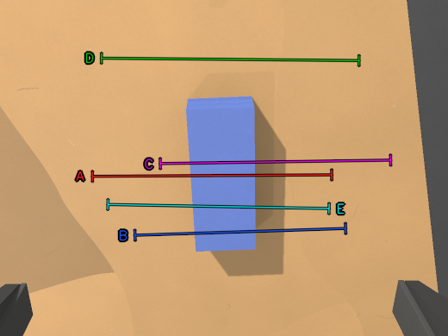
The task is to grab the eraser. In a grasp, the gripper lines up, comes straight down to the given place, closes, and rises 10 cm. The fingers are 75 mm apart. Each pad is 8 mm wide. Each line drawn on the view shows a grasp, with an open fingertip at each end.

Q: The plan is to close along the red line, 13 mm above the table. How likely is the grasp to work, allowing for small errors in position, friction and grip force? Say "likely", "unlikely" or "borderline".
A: unlikely
